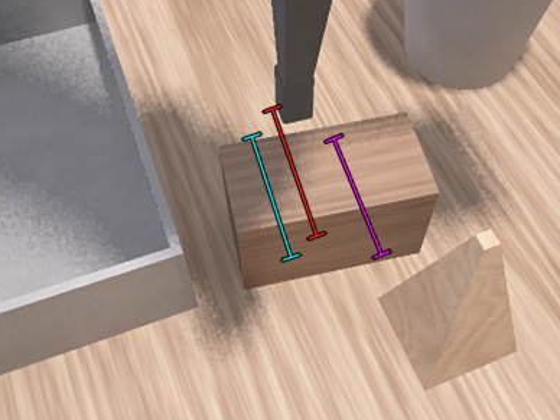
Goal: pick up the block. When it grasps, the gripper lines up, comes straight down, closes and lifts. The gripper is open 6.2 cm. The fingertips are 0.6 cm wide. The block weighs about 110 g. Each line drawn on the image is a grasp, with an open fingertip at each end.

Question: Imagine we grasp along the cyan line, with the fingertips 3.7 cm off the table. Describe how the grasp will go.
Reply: It's held firmly, and lifts cleanly.
